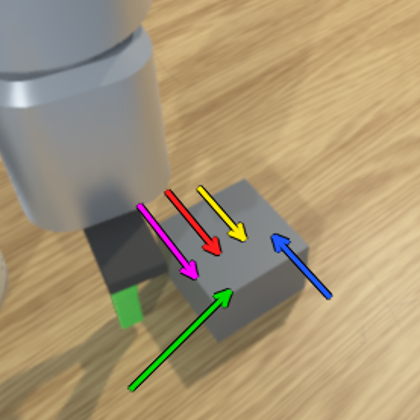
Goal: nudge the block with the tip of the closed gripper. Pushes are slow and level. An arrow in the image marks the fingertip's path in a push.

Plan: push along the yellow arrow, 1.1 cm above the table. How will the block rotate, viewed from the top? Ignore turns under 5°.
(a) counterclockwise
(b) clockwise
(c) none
b
